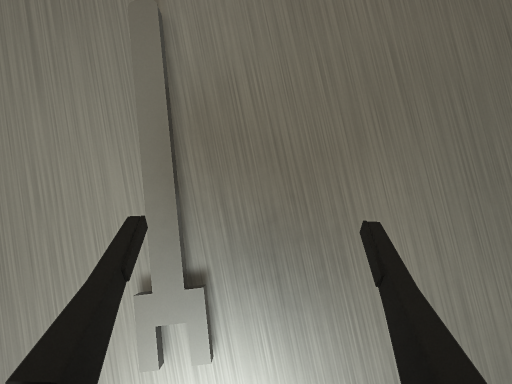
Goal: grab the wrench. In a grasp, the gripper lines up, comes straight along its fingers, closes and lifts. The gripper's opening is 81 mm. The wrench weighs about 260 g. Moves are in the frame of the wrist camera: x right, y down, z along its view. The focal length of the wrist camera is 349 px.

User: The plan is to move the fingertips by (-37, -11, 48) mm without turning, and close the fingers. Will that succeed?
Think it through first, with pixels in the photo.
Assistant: Open fingertips: (103, 192) and (260, 195)
Their height above the table: 8 mm
Way in: clear.
The fingers overlap it by 6 mm from their tips.
Width at the pads: 16 mm
Once gripped, the pads press on it about 10° from head-on.
Weight: about 260 g
Center of mass: (161, 192)
The pads can hold that.
Answer: Yes.
